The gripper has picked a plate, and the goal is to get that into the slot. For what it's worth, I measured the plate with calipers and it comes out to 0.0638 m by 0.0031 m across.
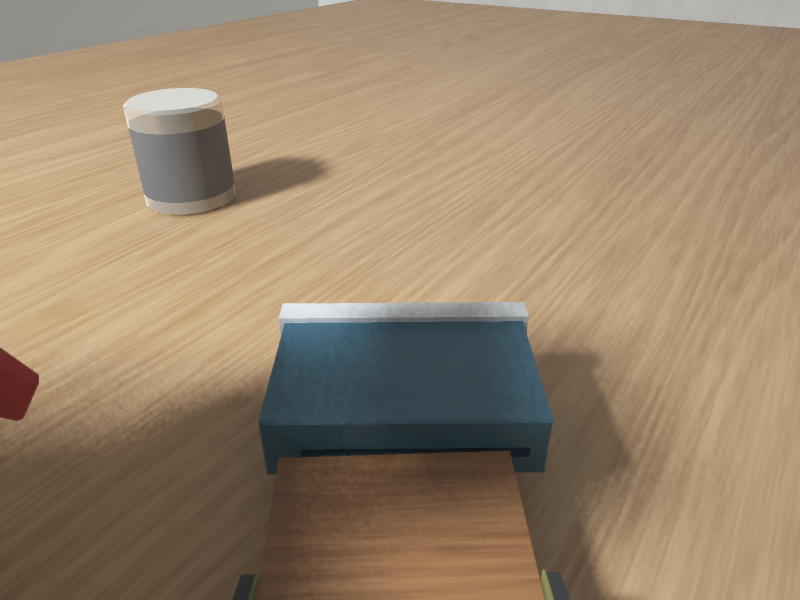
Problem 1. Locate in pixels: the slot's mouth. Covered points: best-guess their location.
[415, 453]
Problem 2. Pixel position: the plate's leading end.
[394, 457]
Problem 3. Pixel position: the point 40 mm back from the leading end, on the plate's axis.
[400, 595]
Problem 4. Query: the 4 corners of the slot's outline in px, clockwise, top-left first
[300, 449], [530, 447], [529, 457], [301, 458]
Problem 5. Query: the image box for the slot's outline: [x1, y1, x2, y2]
[300, 447, 530, 458]
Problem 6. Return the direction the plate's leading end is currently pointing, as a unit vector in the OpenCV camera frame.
[-0.04, -0.57, 0.82]
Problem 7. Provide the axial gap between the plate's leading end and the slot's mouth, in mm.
2.1 mm
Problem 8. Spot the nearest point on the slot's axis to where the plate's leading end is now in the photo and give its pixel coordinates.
[415, 458]
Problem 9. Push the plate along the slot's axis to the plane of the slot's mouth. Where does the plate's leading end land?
[394, 451]
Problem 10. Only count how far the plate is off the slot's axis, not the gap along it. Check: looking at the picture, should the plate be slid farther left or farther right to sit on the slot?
Farther right
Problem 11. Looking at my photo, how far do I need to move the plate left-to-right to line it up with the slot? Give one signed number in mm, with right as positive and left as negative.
+5.9 mm
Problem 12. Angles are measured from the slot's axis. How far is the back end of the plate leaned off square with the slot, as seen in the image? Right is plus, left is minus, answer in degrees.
2°
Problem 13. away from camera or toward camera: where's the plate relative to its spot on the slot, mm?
toward camera, 0.7 mm
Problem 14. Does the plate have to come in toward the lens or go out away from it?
out
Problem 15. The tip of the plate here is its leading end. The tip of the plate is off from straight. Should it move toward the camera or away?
away
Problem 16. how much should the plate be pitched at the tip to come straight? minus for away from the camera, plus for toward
-3°
